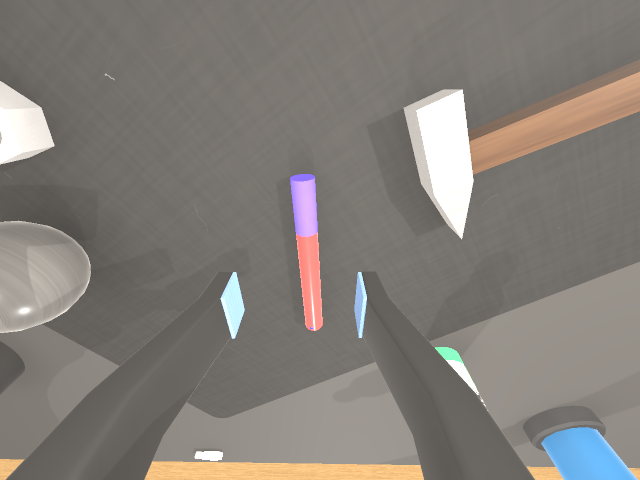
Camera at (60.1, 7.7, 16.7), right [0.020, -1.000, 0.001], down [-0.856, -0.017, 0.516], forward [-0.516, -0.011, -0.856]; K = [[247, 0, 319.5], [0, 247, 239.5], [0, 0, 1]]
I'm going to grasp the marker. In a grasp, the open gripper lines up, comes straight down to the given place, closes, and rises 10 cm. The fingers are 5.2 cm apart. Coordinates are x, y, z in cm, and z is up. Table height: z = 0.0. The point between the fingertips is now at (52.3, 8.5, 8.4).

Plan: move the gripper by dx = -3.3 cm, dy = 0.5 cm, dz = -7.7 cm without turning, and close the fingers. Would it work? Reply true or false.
true

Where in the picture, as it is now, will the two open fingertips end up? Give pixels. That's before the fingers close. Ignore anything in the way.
(267, 254) and (333, 254)

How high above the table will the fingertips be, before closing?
0.6 cm
